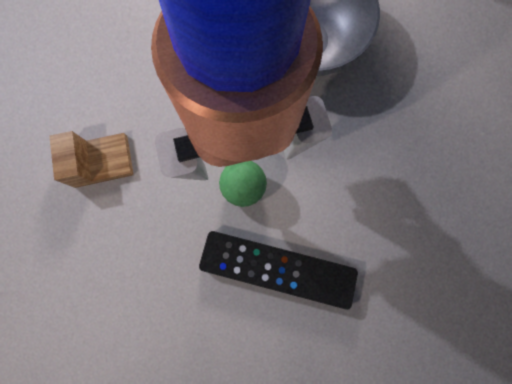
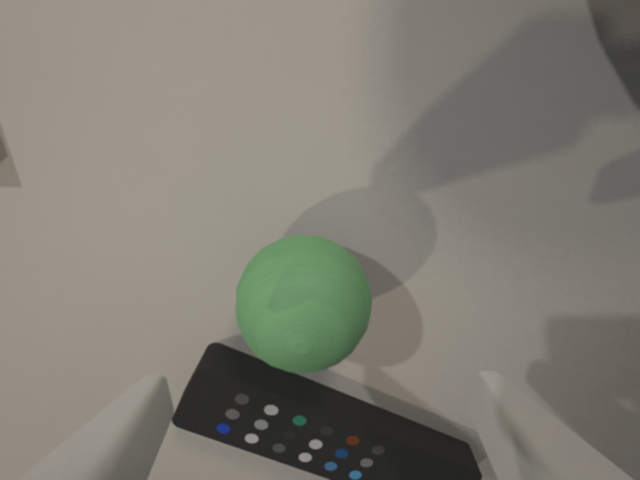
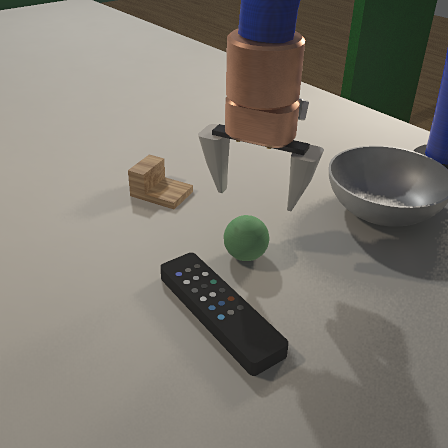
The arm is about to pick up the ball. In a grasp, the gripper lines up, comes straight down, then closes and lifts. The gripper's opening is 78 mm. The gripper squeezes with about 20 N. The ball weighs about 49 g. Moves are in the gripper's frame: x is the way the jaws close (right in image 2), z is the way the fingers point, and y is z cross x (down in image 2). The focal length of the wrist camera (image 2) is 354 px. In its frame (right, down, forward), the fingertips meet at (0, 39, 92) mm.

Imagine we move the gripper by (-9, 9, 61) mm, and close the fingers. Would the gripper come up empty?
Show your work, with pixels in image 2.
Open fingertips: (206, 295) and (389, 293)
Their height above the table: 18 mm
Way in: clear.
The fingers overlap it by 36 mm from their tips.
Width at the pads: 53 mm
Once gripped, the pads press on it head-on.
Weight: about 49 g
Center of mass: (303, 301), 2 mm horizontally from the middle of where it's gripped
The pads can hold that.
Answer: No.
